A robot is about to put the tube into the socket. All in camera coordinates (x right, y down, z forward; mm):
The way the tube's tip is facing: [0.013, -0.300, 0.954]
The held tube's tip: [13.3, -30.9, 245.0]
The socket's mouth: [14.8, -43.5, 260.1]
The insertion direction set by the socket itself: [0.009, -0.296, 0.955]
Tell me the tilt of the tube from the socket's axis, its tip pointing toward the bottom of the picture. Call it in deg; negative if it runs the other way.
-0.2

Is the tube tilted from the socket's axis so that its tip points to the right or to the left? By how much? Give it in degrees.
0.2 degrees right

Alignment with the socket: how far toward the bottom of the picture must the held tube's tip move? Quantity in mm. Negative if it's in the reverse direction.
-7.6

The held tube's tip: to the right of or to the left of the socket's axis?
Left
